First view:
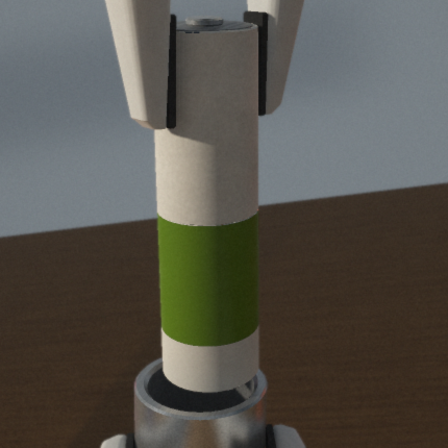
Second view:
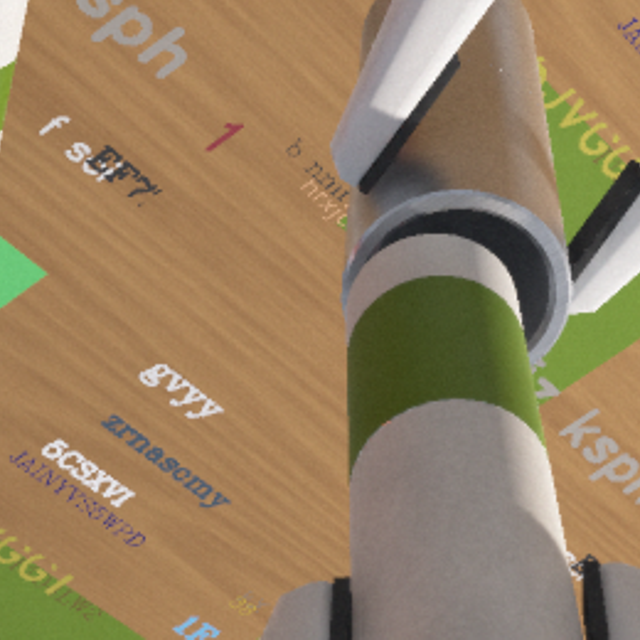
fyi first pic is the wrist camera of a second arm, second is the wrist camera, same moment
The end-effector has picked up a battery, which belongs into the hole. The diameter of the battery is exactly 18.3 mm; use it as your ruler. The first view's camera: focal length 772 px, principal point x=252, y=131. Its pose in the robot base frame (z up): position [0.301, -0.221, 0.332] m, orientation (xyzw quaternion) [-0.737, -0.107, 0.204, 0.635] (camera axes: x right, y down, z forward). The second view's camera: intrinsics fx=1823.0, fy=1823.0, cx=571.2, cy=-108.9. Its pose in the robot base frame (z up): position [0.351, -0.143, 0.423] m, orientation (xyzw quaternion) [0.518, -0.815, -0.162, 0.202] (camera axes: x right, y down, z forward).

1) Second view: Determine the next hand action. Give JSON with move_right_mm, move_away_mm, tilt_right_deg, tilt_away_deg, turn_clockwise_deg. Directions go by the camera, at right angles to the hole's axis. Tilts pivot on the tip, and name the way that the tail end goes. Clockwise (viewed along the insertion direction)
{"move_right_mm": 2.8, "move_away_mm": -0.5, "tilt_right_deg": -3, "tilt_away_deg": 1, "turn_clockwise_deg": 0}
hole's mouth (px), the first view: x=201, y=380
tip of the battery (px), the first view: x=211, y=366
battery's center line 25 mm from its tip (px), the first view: x=208, y=244
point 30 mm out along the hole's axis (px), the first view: x=202, y=228
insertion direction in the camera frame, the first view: [-0.02, 0.98, 0.20]
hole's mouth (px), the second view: x=457, y=295
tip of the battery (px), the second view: x=431, y=308
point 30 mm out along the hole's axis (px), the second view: x=463, y=462
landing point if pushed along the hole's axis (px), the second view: x=431, y=300
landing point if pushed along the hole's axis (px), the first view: x=211, y=375
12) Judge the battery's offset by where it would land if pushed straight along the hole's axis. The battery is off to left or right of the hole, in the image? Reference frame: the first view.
Right
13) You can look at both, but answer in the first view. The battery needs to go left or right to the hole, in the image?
Left
